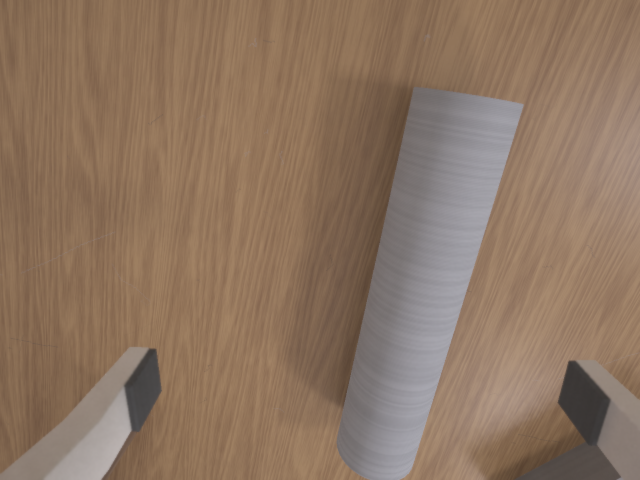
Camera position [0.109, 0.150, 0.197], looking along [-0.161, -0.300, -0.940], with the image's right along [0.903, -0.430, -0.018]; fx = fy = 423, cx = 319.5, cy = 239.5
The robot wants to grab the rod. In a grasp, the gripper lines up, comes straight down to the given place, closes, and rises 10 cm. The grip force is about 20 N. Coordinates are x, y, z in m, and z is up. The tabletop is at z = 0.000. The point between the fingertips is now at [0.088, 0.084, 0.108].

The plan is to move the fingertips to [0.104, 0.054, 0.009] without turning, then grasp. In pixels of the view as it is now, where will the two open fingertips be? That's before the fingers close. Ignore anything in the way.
[296, 277] and [505, 283]

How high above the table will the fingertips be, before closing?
0.009 m

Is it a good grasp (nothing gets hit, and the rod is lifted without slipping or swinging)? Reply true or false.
true

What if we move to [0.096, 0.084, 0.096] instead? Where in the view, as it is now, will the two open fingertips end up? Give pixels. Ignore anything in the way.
[200, 331] and [568, 342]

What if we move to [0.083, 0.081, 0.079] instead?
[187, 325] and [503, 334]

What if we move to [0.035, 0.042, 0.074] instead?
[137, 445] and [406, 453]

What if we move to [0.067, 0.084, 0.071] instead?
[151, 322] and [447, 330]
